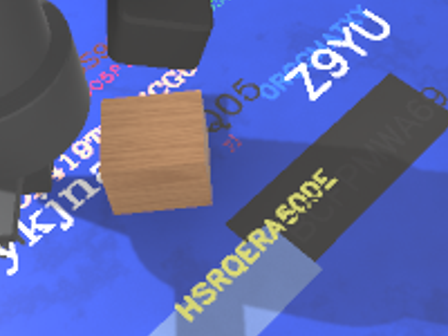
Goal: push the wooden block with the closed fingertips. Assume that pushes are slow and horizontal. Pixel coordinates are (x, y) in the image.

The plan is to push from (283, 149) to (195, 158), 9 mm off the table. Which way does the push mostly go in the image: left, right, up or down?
left

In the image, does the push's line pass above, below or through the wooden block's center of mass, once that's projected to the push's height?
Through it

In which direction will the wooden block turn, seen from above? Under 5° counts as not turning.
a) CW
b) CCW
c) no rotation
c
